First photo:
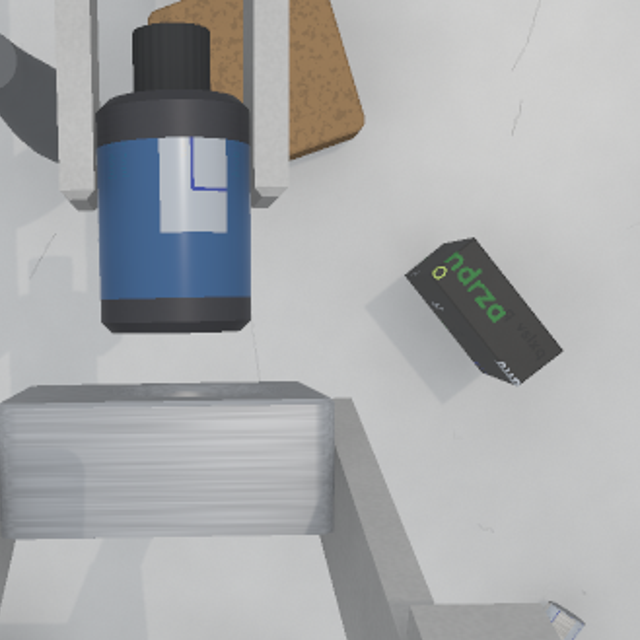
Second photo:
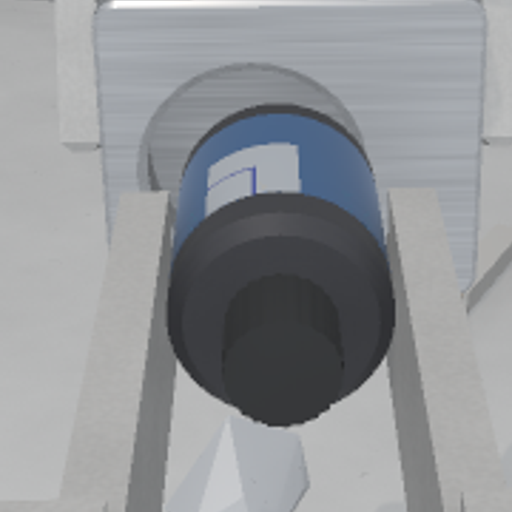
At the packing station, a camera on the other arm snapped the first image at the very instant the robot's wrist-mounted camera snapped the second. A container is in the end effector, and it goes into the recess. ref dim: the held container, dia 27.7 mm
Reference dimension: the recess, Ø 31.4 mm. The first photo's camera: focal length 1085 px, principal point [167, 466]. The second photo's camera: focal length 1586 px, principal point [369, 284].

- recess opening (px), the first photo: [196, 389]
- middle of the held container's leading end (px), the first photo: [176, 332]
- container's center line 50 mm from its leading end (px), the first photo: [171, 49]
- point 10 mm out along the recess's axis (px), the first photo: [196, 336]
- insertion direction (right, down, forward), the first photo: [0.02, 0.99, 0.14]
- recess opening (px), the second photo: [253, 173]
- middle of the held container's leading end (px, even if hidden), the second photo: [278, 190]
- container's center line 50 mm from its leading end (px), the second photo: [282, 362]
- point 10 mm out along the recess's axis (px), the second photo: [252, 200]
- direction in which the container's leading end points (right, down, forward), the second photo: [-0.06, -0.45, 0.89]
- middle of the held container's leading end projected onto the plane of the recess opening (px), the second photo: [277, 161]
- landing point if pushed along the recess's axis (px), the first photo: [177, 390]
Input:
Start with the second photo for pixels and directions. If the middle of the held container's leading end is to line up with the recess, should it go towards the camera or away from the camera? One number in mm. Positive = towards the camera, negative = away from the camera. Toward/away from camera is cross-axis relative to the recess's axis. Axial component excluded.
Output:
-2
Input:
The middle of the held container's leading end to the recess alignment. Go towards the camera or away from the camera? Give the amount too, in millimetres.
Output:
away, 2 mm
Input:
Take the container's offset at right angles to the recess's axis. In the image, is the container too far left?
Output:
No
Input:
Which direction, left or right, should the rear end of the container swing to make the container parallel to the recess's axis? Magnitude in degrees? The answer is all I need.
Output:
0°
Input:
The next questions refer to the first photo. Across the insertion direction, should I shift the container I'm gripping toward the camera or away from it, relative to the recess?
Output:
I should shift it away from the camera.
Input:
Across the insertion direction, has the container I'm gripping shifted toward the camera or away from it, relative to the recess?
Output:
It has shifted toward the camera.
